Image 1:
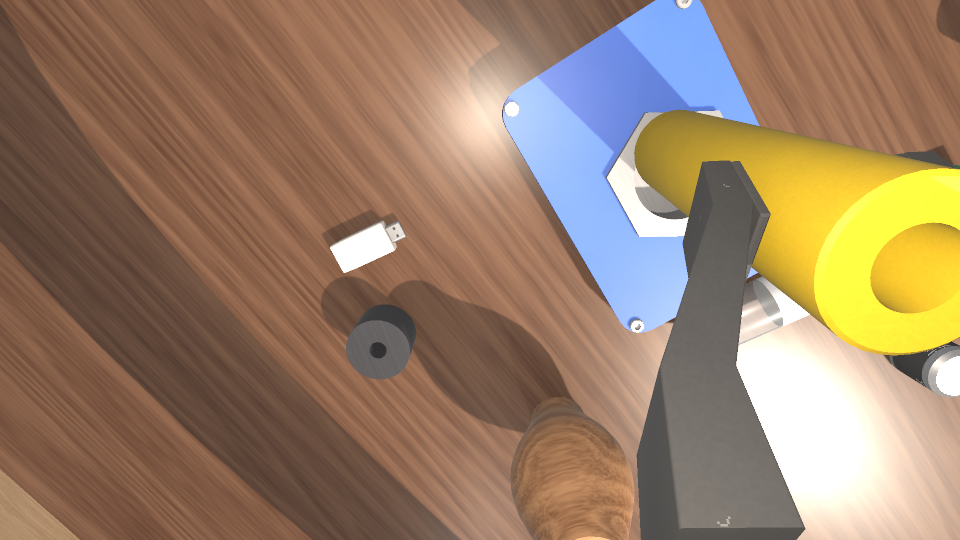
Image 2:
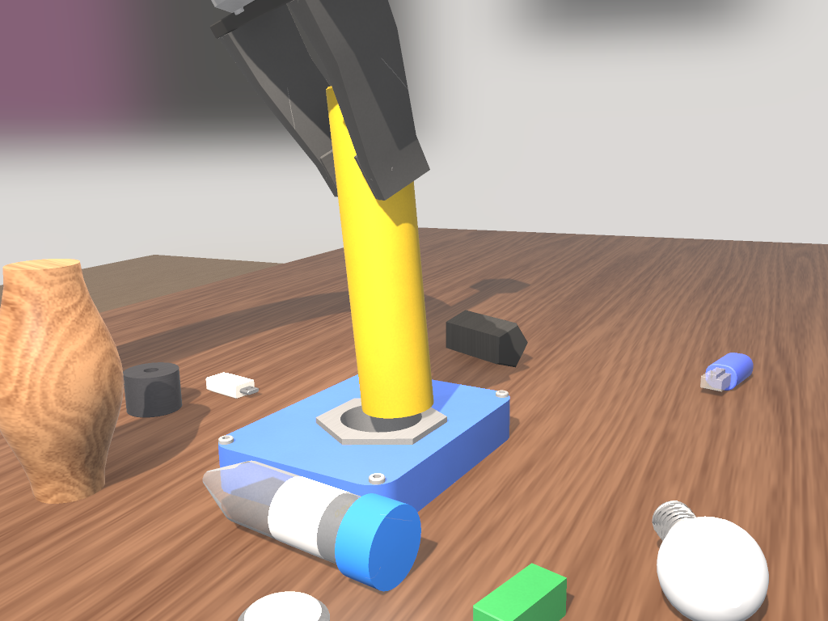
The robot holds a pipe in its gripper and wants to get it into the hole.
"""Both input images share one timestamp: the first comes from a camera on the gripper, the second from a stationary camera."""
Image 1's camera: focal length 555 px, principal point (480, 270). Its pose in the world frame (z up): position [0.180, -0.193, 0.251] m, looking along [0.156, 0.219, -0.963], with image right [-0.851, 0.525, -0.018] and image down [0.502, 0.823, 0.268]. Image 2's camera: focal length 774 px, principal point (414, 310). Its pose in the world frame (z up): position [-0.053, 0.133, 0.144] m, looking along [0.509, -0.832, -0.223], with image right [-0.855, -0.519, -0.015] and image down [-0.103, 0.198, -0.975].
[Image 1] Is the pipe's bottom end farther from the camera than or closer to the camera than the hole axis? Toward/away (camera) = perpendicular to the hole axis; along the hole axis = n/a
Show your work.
Image 1: tip at (675, 151), hole at (678, 175)
Image 2: tip at (397, 404), hole at (381, 417)
Let g be the gap along the axis, d the offset away from image 1's camera, and s the offset downward in image 1
s ≈ -8.7 mm
In image 1 it looks -4.5 mm out along the axis: 0.33 g + 0.94 d + 0.05 s = -4.5
In image 2 it looks 5.2 mm out along the axis: 0.94 g - 0.35 d - 0.06 s = 5.2
Solving: g = 3.0 mm, d = -5.4 mm
=> Closer
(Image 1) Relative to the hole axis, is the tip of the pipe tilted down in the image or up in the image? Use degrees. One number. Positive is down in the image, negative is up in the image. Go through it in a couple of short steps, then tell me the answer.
Tip at (675, 151)
50 mm back along its center line: (721, 173)
If it were straight, that would be at (727, 162)
The difference has a component of 12.9 px down in the image
At about 3.37 px/mm, that's 12.9 / 3.37 = 3.8 mm
Its rear end leans asin(3.8 / 50) = 4° that way, so its tip points up in the image
=> -4
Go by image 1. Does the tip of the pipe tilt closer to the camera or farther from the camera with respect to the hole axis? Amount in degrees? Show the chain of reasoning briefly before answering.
If it were straight, the pipe would be seen about 18° from end-on
It's seen about 18° from end-on
Its rear end leans 18 - 18 = 0°
=> 0°
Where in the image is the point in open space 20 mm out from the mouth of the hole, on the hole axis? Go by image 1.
(696, 181)
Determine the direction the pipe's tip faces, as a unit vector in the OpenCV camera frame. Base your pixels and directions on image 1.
[0.04, -0.34, 0.94]
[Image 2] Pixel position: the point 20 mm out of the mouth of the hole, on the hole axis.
(380, 373)
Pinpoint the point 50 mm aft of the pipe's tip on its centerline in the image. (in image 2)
(386, 296)
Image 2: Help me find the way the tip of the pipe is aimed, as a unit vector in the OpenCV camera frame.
[0.09, 0.97, 0.23]
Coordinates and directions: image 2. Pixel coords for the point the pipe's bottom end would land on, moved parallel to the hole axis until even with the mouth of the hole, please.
(398, 411)
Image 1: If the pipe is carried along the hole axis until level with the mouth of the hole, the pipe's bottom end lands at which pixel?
(673, 151)
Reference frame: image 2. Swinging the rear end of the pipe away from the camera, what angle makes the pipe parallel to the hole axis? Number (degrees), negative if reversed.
0
